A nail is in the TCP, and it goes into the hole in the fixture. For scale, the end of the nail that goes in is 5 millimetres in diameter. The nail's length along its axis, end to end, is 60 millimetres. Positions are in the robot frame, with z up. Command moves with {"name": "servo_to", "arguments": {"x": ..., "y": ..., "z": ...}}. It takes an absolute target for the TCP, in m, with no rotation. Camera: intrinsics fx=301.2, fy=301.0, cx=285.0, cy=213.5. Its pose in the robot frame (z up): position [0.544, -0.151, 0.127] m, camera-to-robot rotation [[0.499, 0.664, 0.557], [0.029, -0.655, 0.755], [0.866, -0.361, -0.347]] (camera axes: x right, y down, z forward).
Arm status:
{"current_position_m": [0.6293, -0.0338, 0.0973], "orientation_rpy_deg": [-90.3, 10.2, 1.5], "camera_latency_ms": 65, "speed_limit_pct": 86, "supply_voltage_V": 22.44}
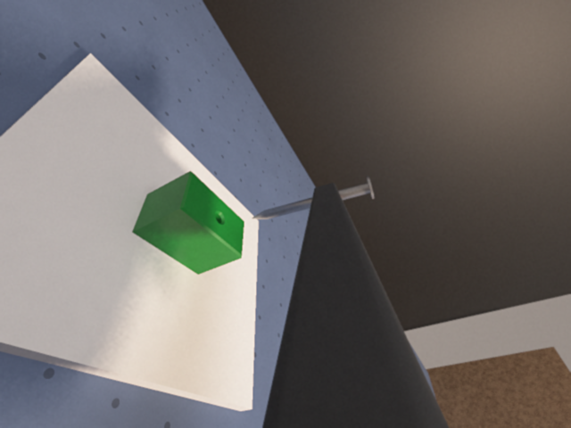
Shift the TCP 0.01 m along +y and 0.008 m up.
{"name": "servo_to", "arguments": {"x": 0.6293, "y": -0.0238, "z": 0.1053}}
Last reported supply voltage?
22.44 V
